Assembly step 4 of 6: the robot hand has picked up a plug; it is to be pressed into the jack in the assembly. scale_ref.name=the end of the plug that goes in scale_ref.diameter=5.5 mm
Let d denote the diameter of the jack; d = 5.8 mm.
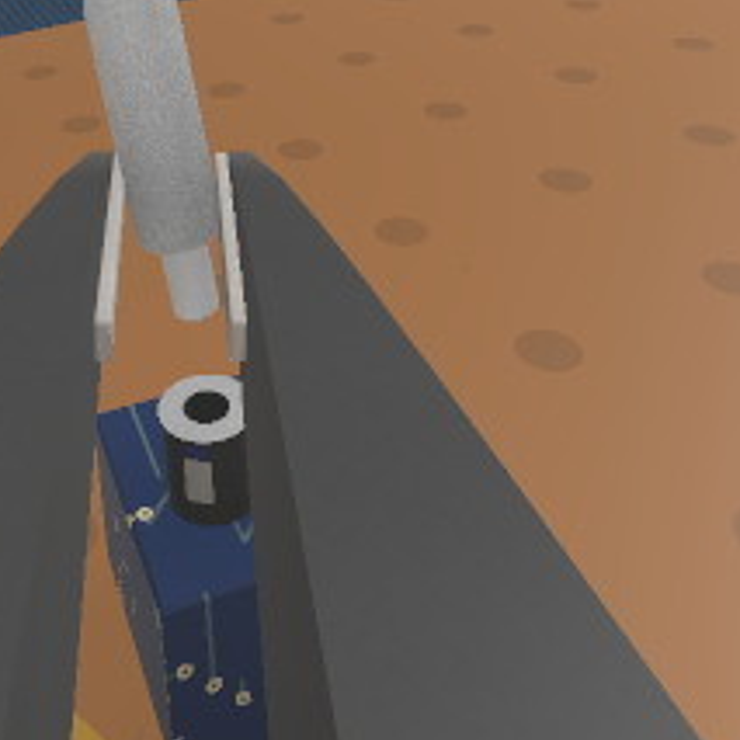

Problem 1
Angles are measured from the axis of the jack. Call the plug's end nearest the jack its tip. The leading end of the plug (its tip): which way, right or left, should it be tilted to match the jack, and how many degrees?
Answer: Left, 7°
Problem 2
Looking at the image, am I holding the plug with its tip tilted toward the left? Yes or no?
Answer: No
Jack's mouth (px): (206, 407)
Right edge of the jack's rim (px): (229, 405)
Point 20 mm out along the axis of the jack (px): (194, 259)
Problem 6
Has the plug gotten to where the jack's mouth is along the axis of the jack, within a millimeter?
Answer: No
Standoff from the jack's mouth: 0.0131 m
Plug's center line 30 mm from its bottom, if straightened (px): (178, 74)
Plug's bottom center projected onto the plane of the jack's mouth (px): (205, 406)
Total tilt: 7°
